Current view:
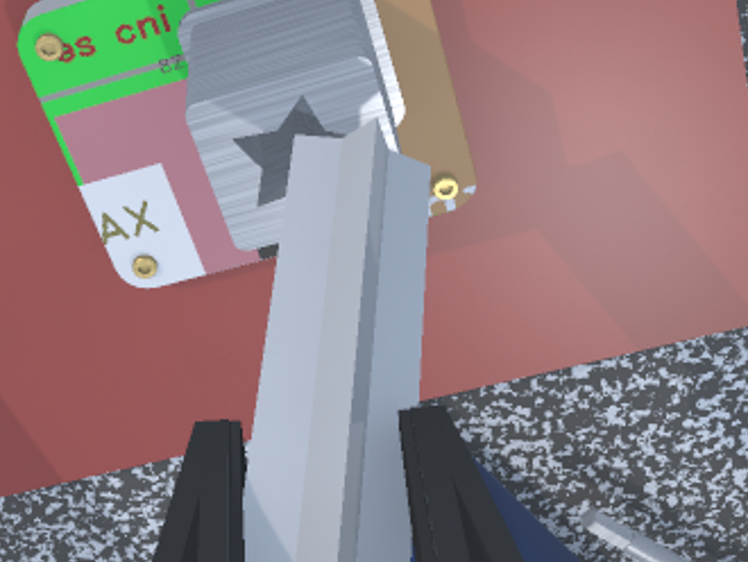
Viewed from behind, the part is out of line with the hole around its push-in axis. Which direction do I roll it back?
Counterclockwise

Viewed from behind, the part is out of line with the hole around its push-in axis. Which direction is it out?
Clockwise

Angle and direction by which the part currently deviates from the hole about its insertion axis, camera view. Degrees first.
12.2° clockwise

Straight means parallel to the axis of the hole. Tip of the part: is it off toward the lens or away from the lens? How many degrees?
Toward the lens, 16.5°

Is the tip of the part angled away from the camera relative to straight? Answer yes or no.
no

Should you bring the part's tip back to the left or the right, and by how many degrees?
The left, 10.1°

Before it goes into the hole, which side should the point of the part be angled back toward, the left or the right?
It should be angled back toward the left.

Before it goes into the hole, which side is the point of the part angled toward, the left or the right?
It's angled toward the right.

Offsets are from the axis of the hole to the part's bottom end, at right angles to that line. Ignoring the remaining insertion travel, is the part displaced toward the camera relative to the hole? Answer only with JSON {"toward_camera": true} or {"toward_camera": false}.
{"toward_camera": true}

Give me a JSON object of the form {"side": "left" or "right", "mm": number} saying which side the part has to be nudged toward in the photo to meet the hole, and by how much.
{"side": "left", "mm": 7.7}

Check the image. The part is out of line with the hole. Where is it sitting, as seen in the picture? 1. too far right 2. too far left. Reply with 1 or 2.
1
